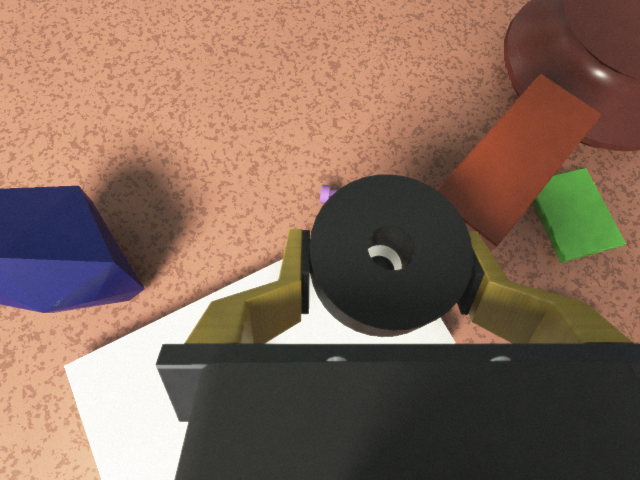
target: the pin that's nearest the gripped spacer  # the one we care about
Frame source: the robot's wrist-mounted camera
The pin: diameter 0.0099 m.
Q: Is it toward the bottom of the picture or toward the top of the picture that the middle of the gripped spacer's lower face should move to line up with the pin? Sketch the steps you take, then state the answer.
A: Lower end at [380, 264], pin at [379, 270]
Gap along the axis ≈ 3.1 mm
Pushed straight on, it lands at [379, 267]
Its miss has a component of 2.8 px toward the top of the picture
Scale that way ≈ 2.99 px/mm
Offset = 2.8 / 2.99 = 0.9 mm
Answer: down
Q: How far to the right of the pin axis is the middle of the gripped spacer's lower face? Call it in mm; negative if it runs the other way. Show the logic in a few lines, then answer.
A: Lower end at [380, 264], pin at [379, 270]
Gap along the axis ≈ 3.1 mm
Pushed straight on, it lands at [379, 267]
Its miss has a component of 0.1 px to the left
Scale that way ≈ 3.08 px/mm
Offset = 0.1 / 3.08 = 0.0 mm
Answer: 0.0
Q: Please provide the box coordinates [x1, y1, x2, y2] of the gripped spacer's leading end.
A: [309, 200, 451, 336]
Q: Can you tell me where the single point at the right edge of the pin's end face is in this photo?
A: [394, 270]
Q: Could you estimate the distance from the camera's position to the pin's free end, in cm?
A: 13.0 cm
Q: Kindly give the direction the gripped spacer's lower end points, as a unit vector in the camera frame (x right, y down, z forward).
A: [-0.04, 0.31, 0.95]
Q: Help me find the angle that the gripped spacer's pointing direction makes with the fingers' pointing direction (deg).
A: 58
